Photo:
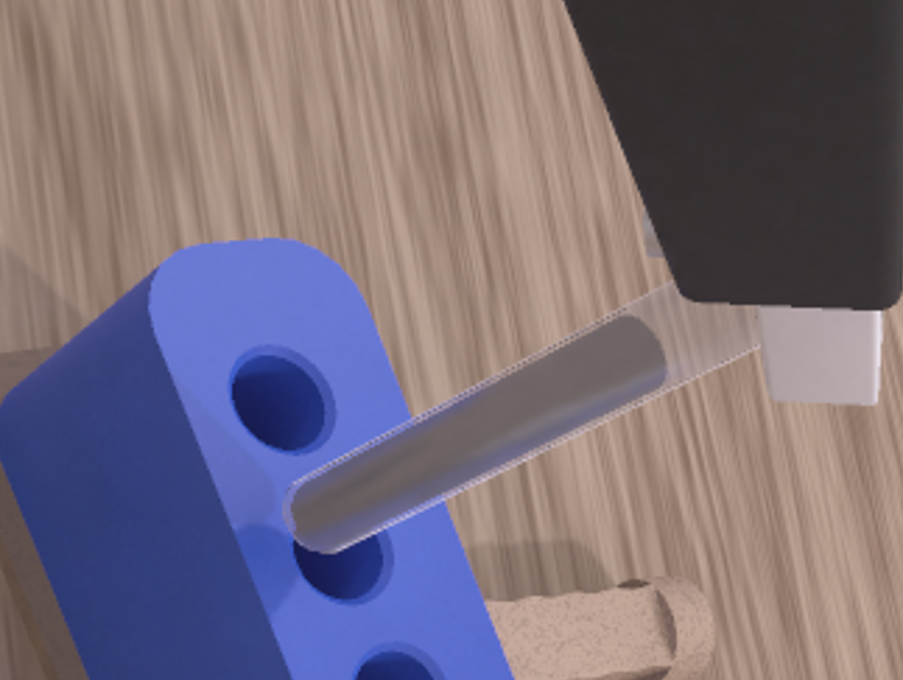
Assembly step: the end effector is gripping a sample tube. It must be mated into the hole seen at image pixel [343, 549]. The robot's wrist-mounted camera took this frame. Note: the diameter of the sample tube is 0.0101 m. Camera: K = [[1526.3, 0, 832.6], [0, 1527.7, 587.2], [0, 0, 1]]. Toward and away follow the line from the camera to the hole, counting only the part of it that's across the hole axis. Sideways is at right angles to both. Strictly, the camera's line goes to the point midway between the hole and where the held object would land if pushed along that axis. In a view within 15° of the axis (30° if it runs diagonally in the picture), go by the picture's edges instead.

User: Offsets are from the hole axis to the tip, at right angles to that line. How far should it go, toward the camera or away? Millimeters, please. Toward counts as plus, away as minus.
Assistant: -6.2 mm
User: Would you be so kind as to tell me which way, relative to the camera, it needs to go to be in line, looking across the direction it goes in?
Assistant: Away from the camera
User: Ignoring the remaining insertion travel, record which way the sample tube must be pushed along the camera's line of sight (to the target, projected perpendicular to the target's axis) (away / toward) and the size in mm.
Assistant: Away, 6.2 mm
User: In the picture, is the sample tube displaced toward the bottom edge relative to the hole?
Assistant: No
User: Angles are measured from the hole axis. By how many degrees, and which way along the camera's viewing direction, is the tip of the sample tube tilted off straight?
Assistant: 7° toward the camera
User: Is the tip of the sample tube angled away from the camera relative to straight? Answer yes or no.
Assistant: no
